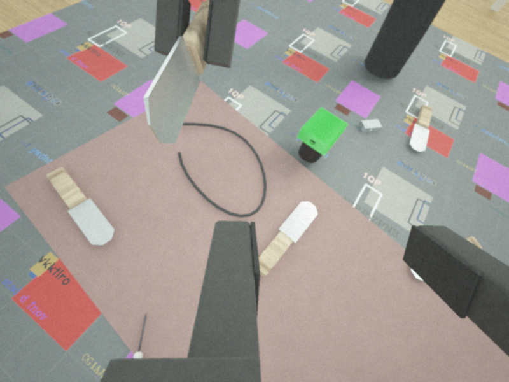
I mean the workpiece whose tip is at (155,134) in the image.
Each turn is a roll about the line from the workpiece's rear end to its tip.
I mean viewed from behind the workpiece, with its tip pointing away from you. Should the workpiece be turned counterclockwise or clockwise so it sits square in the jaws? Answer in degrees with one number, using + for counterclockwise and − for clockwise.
19
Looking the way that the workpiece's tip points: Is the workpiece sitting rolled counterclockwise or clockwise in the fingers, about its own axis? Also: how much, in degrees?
clockwise, 19°
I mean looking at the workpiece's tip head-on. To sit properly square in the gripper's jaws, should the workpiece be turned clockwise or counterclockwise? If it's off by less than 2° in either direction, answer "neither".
clockwise
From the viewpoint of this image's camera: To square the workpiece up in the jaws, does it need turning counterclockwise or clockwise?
clockwise
